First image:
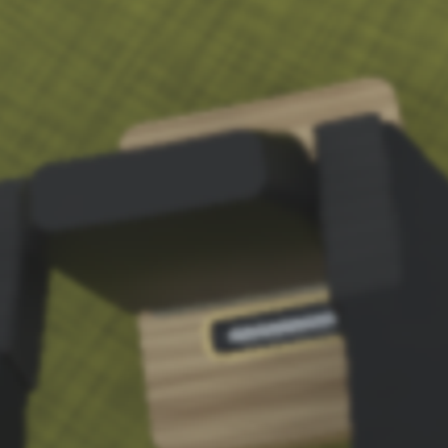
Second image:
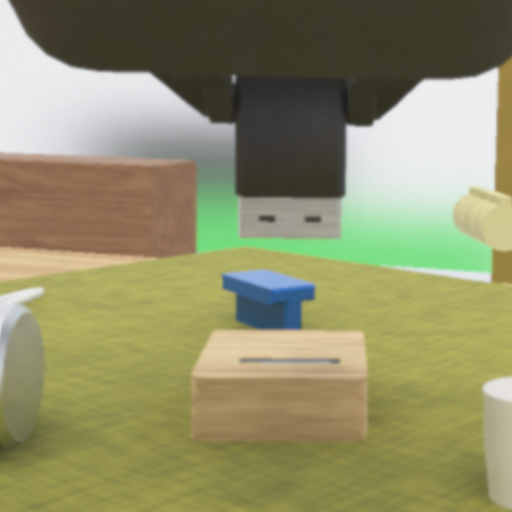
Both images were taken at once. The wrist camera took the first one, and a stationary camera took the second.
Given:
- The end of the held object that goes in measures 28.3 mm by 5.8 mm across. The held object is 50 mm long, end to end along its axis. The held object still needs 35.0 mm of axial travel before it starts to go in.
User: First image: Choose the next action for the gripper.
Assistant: It's lined up and straight, so slide it straight in.
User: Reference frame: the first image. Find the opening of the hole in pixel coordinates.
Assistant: [299, 323]
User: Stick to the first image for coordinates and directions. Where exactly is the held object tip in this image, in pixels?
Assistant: [252, 282]
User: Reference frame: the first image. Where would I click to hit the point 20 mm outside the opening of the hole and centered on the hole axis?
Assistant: [274, 301]
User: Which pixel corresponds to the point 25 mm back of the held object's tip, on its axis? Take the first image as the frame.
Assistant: [206, 240]
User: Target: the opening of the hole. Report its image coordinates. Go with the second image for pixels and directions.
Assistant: [289, 360]
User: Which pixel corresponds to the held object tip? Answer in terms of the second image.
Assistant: [290, 237]
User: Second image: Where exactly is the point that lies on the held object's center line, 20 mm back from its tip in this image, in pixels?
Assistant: [291, 165]
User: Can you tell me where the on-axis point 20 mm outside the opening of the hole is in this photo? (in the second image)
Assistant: [290, 290]
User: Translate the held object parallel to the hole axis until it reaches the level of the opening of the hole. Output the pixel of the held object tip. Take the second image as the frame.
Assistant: [289, 360]
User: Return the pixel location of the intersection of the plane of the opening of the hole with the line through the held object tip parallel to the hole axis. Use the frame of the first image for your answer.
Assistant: [298, 324]
